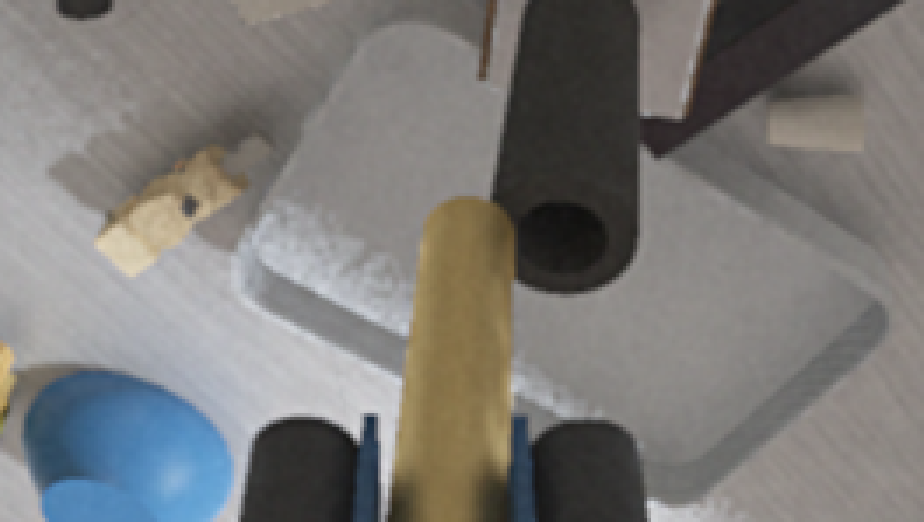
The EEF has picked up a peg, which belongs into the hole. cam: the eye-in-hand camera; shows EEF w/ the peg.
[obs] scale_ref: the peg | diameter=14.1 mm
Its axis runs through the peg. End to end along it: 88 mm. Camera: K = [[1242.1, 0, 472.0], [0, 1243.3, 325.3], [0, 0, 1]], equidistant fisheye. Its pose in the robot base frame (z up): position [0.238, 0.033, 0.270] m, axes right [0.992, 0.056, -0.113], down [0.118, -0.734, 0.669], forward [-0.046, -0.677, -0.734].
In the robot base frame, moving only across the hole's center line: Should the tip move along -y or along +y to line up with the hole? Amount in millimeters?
0.3 mm -y

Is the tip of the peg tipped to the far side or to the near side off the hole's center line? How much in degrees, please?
8° to the far side

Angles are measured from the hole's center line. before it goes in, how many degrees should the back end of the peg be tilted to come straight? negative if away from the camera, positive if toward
-8°

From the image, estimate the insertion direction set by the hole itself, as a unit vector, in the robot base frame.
[0.00, 0.00, -1.00]

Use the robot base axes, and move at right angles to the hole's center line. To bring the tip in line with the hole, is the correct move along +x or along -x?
+x

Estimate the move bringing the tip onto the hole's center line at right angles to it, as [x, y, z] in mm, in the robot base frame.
[14.4, -0.3, 0.0]

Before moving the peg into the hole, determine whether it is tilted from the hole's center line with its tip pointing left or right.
left

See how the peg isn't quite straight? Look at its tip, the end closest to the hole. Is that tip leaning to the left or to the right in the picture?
Left
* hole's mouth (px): (561, 238)
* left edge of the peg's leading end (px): (434, 226)
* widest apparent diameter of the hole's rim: 93 px
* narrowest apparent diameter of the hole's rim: 73 px
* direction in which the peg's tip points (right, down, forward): [0.03, -0.57, 0.82]
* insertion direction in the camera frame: [0.11, -0.67, 0.73]
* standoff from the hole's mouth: 1.1 mm
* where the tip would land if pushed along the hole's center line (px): (469, 225)
